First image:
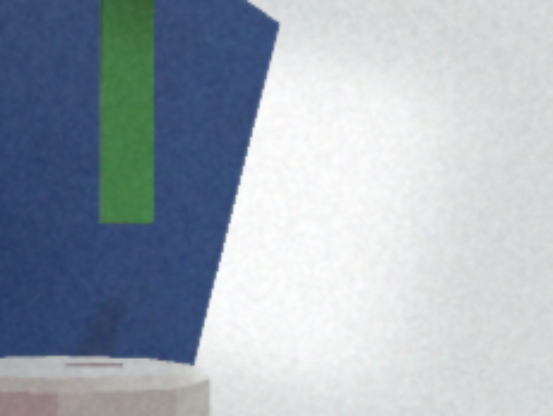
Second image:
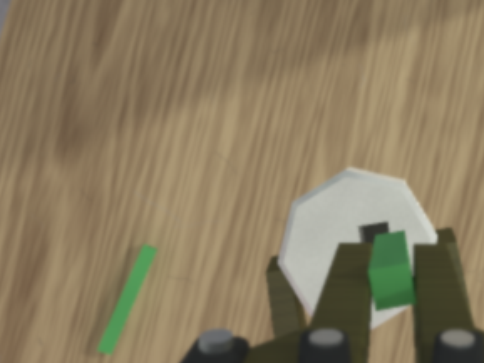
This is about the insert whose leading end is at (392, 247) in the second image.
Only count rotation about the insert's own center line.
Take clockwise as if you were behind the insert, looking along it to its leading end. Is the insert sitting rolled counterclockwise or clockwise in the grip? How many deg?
Counterclockwise, 10.6 deg
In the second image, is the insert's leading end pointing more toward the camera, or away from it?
Away
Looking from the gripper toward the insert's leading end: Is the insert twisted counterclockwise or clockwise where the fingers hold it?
Counterclockwise
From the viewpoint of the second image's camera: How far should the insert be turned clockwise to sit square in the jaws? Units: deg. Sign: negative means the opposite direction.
10.6
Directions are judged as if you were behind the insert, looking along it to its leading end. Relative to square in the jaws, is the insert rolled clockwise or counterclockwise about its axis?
Counterclockwise
